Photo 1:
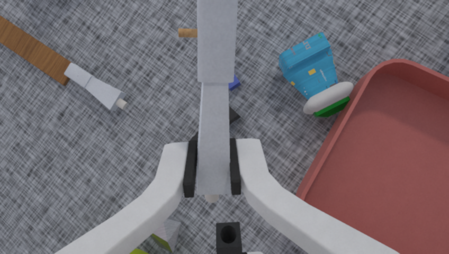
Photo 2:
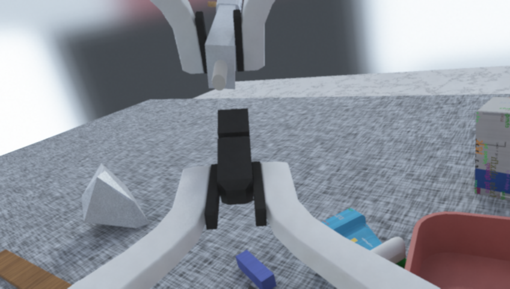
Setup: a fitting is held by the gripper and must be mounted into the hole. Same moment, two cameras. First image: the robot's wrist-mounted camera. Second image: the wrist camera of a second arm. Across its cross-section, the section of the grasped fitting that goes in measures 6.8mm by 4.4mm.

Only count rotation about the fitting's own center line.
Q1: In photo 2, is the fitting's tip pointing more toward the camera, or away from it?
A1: Toward
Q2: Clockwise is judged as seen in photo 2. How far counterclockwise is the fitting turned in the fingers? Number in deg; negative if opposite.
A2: -3
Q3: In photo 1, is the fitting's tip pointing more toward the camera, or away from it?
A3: Away
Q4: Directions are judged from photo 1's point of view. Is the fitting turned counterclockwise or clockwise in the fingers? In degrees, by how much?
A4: Counterclockwise, 3 degrees
